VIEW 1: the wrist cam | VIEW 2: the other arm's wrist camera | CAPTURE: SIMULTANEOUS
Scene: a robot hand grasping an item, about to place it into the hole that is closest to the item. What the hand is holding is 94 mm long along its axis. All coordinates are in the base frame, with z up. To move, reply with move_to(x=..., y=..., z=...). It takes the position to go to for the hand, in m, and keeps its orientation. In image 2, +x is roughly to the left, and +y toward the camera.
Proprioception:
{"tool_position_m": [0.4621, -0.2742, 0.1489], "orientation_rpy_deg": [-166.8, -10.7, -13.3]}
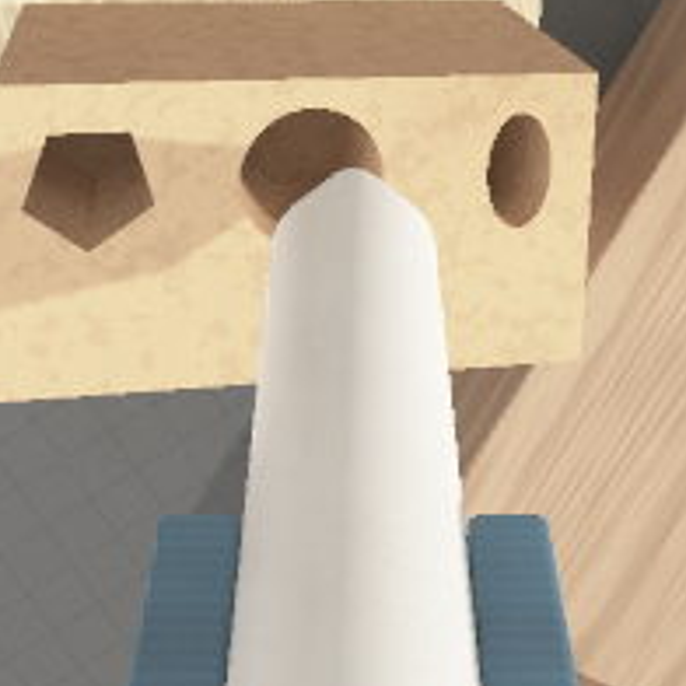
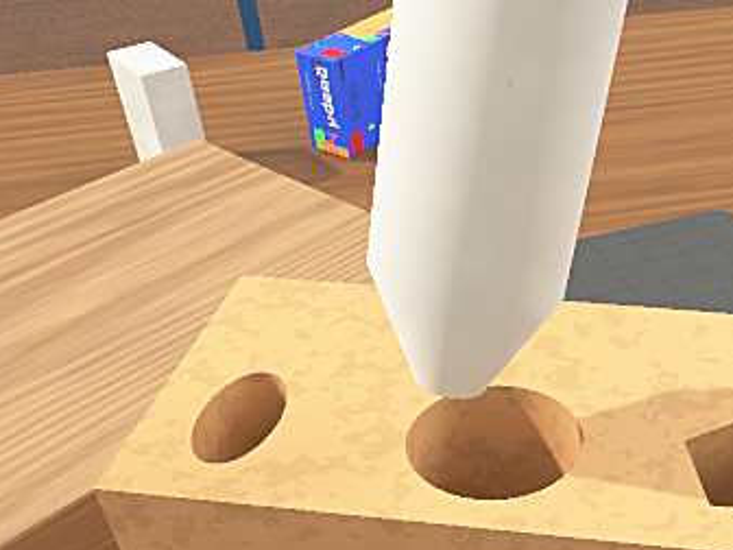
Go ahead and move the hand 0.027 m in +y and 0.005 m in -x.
move_to(x=0.4571, y=-0.2472, z=0.1489)

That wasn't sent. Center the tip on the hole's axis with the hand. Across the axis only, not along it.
move_to(x=0.4565, y=-0.2745, z=0.1489)
